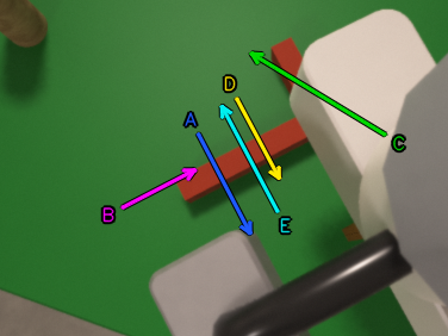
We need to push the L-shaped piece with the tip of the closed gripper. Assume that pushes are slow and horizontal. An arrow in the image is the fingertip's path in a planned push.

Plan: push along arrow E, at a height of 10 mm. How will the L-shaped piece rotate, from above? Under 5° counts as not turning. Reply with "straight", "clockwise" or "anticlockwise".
clockwise

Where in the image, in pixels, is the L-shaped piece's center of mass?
[269, 130]

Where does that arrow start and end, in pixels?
From [277, 211] to [222, 106]
